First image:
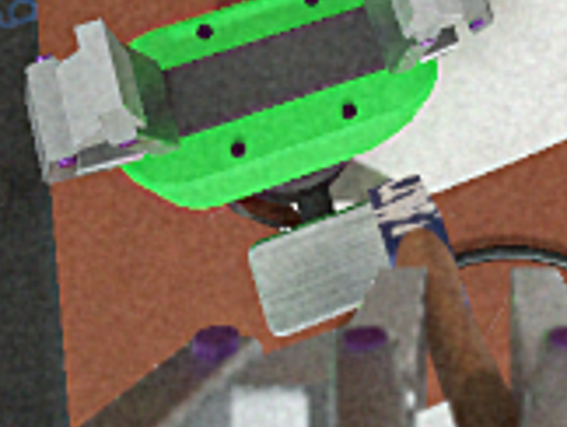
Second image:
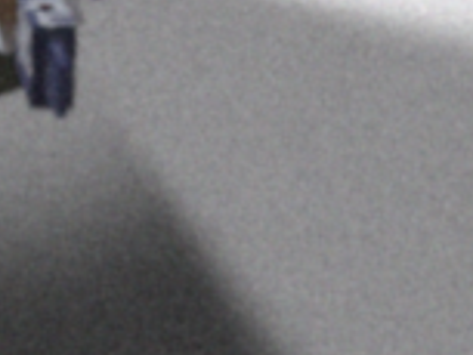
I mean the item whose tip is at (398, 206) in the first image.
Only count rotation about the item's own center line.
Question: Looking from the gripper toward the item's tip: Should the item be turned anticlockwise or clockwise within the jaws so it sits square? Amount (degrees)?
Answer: Clockwise, 17.3°
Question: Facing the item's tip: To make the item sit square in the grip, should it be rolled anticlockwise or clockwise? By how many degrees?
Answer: Anticlockwise, 17.3°
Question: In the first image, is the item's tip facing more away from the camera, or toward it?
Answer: Away
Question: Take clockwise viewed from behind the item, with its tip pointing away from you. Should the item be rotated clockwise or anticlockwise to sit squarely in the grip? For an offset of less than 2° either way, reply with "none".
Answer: Clockwise
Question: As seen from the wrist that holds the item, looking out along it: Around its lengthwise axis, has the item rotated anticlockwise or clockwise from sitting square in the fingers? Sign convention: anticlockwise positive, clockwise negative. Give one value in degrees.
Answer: 17.3
